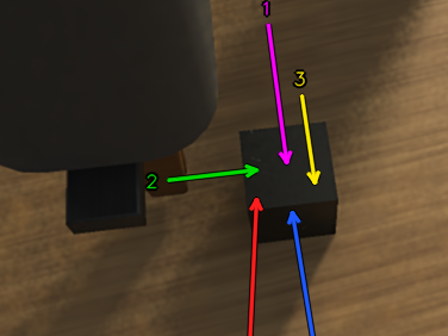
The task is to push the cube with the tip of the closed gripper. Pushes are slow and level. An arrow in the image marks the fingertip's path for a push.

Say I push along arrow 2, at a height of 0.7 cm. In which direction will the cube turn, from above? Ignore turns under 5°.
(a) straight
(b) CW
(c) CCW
b
